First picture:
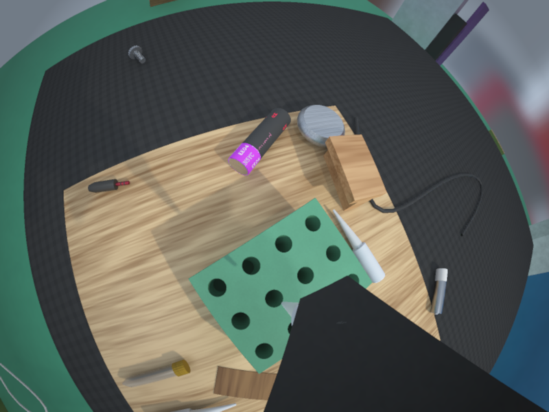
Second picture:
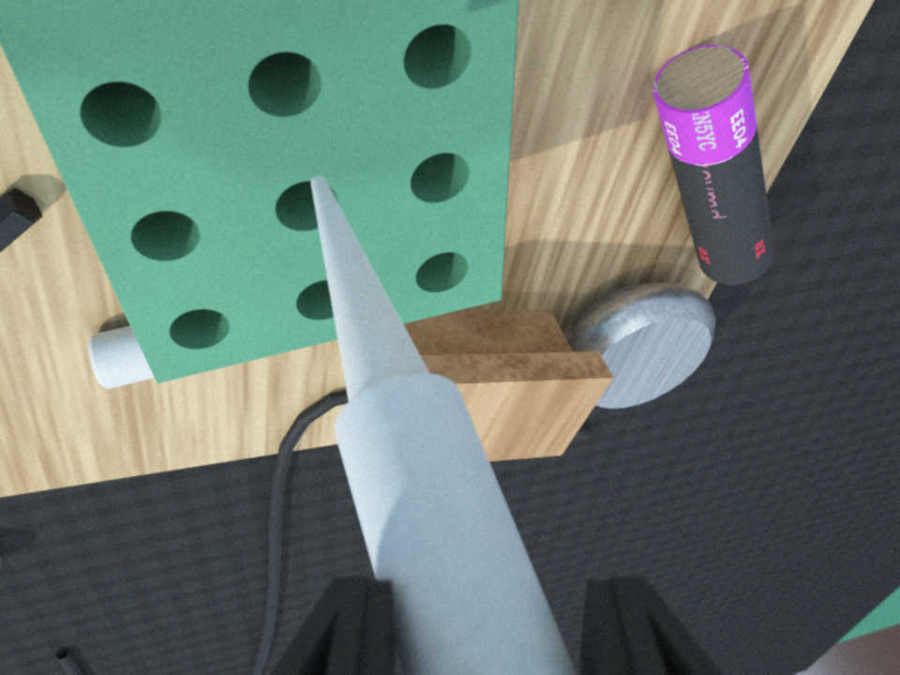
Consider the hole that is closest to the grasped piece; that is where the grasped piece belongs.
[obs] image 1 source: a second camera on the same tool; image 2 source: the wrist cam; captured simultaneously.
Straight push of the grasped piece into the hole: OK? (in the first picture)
Yes. It's lined up and straight, so guide it straight in.
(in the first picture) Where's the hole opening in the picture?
(274, 298)
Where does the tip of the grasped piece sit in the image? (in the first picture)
(283, 303)
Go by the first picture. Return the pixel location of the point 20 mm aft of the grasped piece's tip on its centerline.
(294, 309)
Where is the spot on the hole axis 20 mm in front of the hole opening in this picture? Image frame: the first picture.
(281, 302)
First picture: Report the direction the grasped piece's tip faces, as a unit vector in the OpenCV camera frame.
[-0.19, 0.31, 0.93]
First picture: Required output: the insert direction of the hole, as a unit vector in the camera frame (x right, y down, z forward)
[-0.19, 0.30, 0.93]
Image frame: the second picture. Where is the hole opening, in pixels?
(285, 85)
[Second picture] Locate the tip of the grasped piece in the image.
(318, 181)
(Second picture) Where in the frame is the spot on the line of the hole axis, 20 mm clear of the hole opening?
(312, 166)
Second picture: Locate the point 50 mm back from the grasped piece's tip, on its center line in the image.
(430, 505)
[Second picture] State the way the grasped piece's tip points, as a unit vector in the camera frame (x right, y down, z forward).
[-0.31, -0.73, 0.61]
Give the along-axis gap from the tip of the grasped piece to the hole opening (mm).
23.2 mm
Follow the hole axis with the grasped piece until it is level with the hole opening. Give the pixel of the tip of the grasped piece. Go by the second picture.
(285, 85)
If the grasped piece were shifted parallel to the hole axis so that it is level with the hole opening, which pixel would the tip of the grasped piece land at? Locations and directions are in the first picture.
(274, 298)
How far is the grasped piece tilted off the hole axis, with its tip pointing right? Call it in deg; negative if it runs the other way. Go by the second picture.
0
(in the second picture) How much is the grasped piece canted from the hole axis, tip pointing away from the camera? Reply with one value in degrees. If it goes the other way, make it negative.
0
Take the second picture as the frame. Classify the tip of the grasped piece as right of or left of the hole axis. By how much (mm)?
Right, 0.1 mm
